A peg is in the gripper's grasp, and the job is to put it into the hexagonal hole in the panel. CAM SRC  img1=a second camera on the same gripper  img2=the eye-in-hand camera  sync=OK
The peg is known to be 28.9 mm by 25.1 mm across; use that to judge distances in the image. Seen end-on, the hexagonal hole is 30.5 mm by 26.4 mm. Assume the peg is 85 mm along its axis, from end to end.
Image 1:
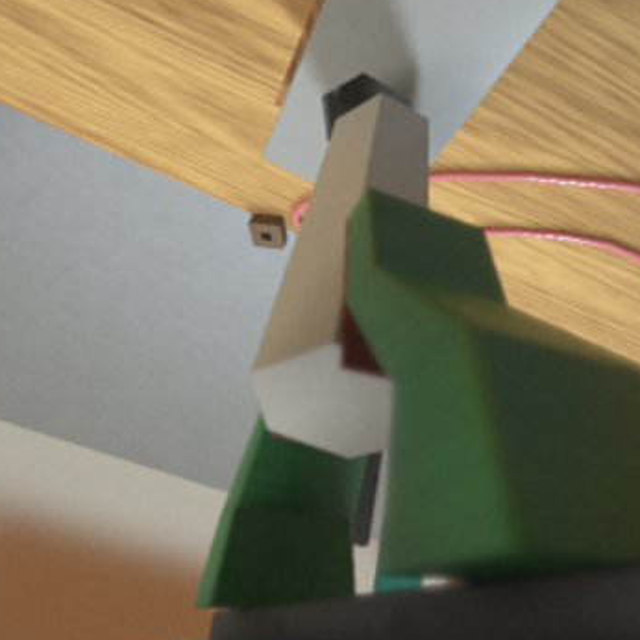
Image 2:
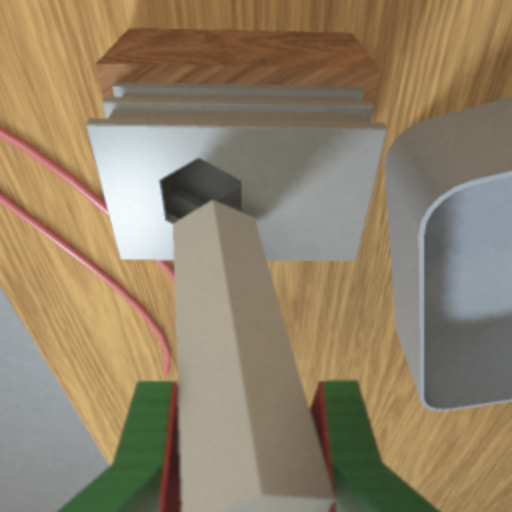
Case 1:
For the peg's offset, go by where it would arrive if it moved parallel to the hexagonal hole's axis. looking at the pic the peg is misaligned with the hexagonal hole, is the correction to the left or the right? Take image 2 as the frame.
to the left

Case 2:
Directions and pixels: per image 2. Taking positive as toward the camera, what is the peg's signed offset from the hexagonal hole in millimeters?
-4.7 mm

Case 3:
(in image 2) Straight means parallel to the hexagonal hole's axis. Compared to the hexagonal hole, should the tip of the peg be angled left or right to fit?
Right.

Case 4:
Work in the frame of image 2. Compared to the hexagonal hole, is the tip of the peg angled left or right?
Left.

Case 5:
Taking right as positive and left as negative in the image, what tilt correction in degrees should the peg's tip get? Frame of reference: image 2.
8°
